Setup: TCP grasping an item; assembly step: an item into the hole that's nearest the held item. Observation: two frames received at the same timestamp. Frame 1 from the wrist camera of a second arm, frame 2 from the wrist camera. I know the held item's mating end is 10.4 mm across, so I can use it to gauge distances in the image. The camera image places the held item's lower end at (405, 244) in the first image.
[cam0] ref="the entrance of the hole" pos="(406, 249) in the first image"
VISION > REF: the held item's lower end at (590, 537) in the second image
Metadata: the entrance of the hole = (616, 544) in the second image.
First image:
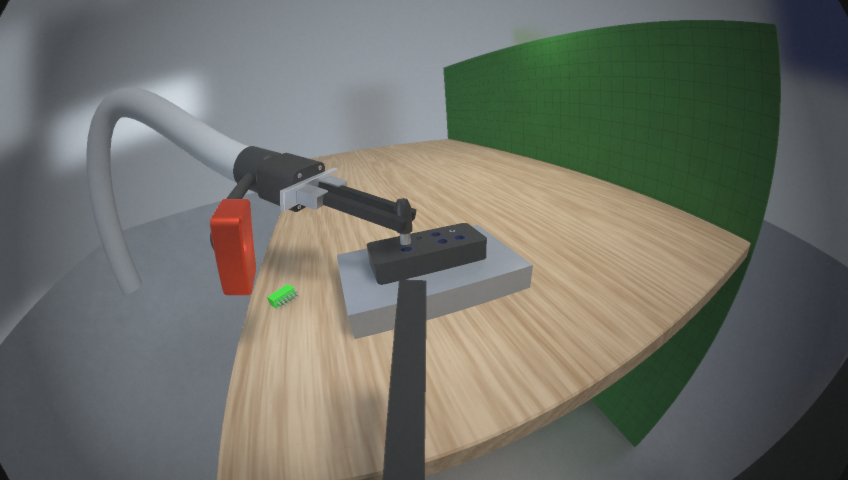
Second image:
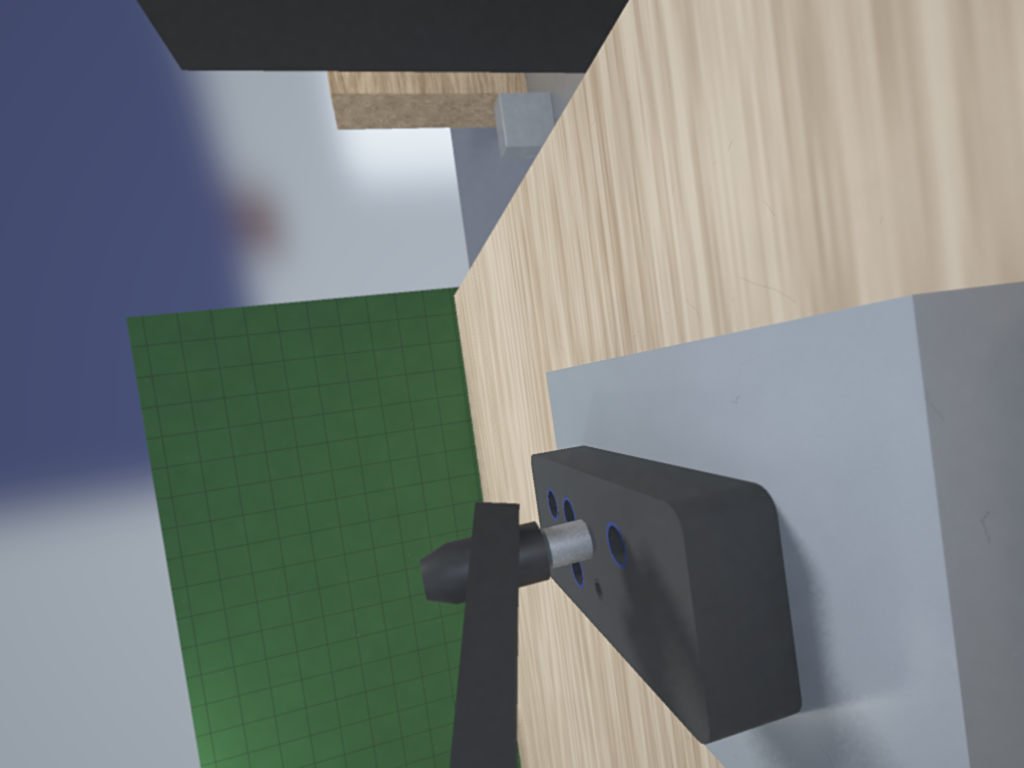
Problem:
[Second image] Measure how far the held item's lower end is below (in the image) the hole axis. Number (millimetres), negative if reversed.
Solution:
-3.3
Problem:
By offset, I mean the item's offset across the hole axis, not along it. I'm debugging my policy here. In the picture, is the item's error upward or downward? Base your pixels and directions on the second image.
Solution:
Upward
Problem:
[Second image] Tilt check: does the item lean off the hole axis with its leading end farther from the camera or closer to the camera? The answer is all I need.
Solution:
closer
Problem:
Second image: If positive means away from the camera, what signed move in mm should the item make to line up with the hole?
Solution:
+2.5 mm
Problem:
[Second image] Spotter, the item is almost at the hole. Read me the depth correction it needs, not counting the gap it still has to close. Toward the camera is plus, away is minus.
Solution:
-2.5 mm
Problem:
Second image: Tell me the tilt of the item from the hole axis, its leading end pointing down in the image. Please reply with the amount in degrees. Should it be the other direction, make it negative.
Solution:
-2
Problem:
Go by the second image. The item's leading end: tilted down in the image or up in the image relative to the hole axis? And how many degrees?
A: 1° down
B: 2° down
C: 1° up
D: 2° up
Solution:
D
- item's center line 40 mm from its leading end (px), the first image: (402, 204)
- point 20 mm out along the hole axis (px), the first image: (404, 230)
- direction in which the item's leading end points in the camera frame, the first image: [0.06, 0.92, 0.38]
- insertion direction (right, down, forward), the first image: [0.07, 0.90, 0.43]
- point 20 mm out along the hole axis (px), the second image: (547, 560)
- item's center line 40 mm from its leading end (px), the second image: (442, 575)
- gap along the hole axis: 7.5 mm
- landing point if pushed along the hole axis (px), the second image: (616, 531)
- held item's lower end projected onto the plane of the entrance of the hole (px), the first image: (406, 251)
